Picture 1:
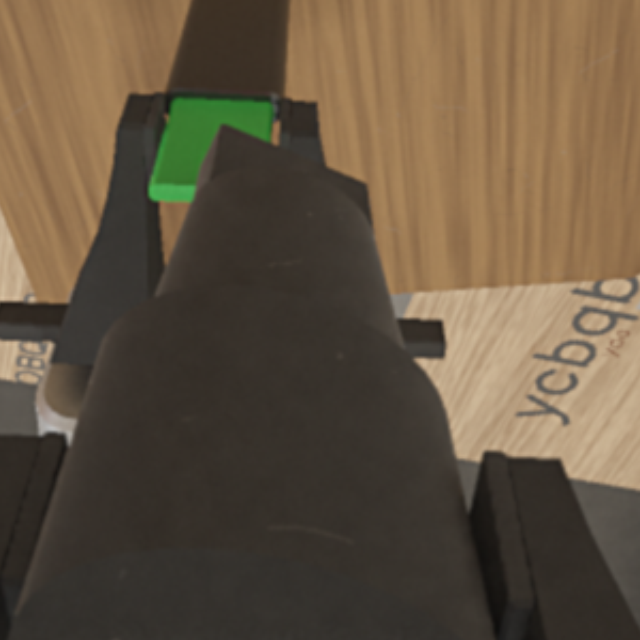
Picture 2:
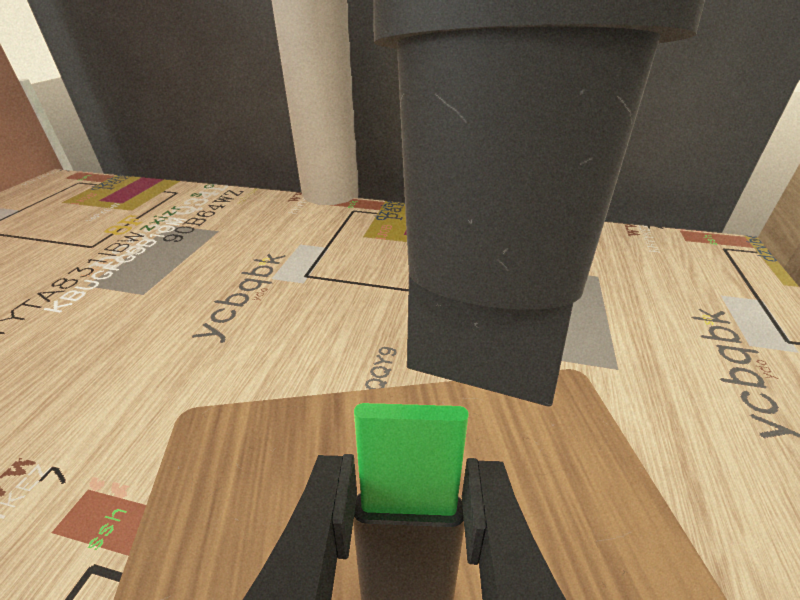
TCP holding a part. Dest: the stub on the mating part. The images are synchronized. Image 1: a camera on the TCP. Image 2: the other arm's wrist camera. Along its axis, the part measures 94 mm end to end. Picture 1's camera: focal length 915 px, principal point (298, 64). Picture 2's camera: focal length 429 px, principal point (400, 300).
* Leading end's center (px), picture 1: (284, 176)
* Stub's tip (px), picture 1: (208, 194)
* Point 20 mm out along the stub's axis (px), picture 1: (196, 265)
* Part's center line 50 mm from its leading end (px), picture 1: (277, 356)
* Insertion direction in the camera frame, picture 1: [0.01, -0.47, 0.88]
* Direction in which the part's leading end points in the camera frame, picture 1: [0.00, -0.36, 0.93]
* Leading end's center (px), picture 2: (480, 373)
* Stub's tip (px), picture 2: (411, 411)
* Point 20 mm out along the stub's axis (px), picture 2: (412, 329)
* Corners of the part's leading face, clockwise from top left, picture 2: (424, 344), (558, 377), (551, 408), (405, 368)
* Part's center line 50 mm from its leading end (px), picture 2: (510, 107)
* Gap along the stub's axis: 3.7 mm
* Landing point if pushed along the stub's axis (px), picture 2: (479, 386)
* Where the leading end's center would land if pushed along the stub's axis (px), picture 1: (284, 164)
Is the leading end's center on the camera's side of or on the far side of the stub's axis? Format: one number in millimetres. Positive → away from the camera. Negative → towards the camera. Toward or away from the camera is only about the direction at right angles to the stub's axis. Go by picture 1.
-8.7
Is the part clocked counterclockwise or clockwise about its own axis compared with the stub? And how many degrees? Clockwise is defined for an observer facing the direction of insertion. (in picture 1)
Clockwise, 22.5 degrees
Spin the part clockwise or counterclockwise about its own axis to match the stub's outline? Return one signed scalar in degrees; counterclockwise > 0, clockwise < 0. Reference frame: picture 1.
22.5
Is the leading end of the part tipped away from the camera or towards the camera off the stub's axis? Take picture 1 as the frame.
Away
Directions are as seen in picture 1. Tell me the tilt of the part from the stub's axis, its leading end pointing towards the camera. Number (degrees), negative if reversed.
-7.3
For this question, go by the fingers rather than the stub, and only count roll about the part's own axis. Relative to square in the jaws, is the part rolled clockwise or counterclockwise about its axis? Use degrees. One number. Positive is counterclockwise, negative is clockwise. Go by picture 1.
-22.4
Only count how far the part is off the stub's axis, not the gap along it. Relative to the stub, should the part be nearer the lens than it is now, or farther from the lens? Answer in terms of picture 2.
Nearer
